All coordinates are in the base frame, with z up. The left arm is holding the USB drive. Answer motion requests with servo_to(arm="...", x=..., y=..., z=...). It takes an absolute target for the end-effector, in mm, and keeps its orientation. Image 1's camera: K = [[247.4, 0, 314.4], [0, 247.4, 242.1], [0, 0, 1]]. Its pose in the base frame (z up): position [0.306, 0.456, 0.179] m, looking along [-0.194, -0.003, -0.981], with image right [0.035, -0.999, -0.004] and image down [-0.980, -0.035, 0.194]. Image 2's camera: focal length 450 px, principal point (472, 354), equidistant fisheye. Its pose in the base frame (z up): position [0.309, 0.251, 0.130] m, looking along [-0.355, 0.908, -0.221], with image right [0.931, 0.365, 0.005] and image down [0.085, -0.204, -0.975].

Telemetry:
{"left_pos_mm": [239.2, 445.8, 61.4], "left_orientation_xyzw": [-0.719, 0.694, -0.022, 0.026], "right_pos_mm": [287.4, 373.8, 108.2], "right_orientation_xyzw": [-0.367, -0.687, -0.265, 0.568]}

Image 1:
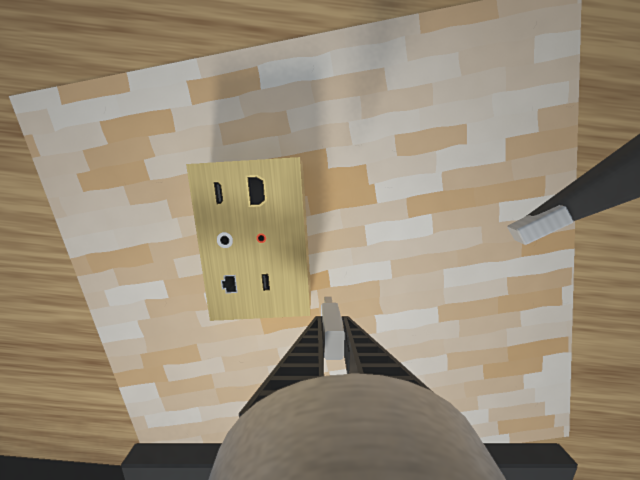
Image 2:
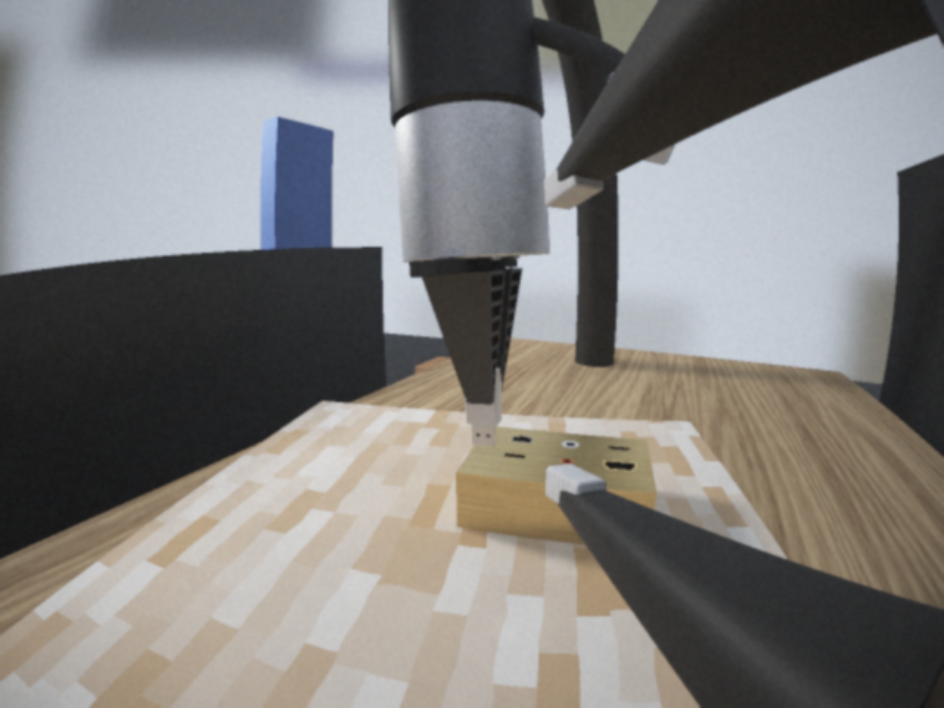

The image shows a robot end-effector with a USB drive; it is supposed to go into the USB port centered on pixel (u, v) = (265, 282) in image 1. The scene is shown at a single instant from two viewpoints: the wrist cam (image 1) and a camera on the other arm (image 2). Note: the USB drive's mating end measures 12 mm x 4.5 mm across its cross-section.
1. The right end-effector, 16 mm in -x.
servo_to(arm="right", x=271.4, y=373.8, z=108.2)
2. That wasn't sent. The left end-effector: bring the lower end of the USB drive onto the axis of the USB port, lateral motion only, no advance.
servo_to(arm="left", x=243.2, y=488.9, z=61.4)
